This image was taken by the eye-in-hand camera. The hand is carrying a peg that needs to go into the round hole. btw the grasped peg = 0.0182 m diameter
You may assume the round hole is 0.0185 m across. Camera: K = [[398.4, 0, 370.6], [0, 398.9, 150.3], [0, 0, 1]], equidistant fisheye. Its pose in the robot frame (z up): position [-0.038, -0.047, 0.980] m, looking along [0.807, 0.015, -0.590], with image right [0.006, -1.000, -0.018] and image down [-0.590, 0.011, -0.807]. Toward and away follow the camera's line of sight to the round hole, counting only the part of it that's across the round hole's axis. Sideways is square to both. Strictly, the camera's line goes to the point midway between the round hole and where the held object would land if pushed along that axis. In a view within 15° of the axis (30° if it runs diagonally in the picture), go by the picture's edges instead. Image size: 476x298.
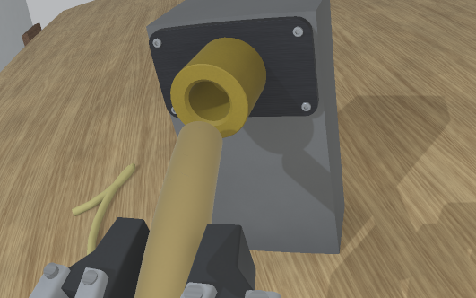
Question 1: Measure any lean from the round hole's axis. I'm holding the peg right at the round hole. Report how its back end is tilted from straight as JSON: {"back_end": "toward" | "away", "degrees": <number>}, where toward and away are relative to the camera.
{"back_end": "toward", "degrees": 10.1}
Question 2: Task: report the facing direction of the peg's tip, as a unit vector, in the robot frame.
[0.98, 0.22, -0.01]
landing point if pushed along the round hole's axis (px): (209, 124)
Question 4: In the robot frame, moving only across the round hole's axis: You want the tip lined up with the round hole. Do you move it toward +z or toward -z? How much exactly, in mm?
+z, 10.1 mm
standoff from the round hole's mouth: 10.1 mm
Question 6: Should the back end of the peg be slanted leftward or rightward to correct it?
It should be slanted leftward.
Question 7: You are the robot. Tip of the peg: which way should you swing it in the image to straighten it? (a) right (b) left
a
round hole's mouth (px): (207, 103)
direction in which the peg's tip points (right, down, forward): [-0.21, -0.56, 0.80]
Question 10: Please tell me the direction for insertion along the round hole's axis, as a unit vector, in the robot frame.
[1.00, -0.02, 0.00]
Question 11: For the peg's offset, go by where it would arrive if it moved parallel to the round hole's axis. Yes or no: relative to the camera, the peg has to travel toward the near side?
Yes
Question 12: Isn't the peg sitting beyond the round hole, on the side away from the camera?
Yes
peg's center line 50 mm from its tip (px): (180, 229)
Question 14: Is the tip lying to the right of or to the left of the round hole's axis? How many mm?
right, 5.6 mm
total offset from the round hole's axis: 10.2 mm
